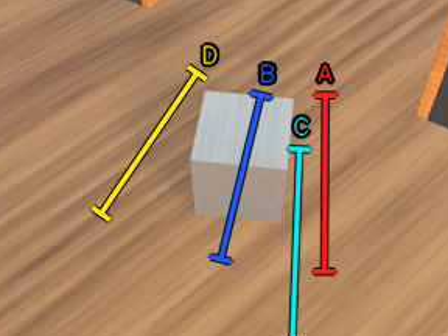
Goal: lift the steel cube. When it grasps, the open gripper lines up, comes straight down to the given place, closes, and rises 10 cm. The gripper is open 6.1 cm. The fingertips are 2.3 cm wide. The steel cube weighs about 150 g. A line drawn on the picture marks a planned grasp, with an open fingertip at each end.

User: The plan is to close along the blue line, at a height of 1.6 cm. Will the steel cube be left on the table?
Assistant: No.
